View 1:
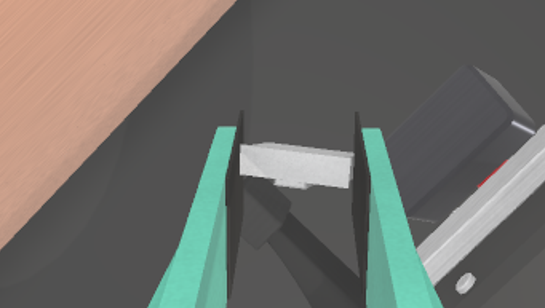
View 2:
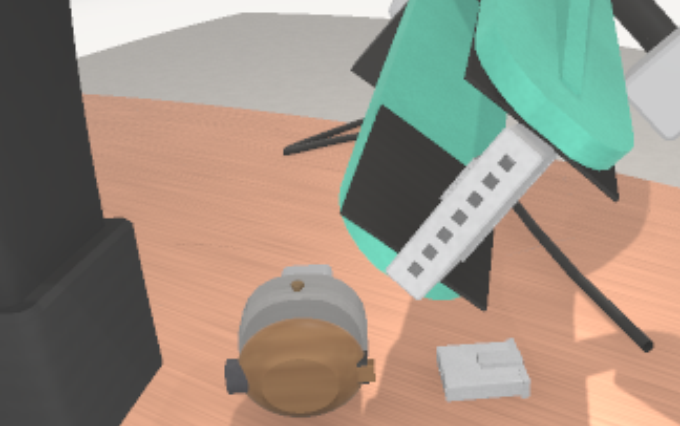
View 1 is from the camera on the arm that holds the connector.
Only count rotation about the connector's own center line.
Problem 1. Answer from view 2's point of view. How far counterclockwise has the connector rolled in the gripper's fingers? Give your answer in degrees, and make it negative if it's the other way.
6
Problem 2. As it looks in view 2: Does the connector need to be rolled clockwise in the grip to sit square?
yes
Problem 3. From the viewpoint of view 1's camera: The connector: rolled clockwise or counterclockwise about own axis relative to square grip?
clockwise
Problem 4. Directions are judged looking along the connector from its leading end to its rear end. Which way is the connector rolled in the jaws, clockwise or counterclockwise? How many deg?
counterclockwise, 6 deg
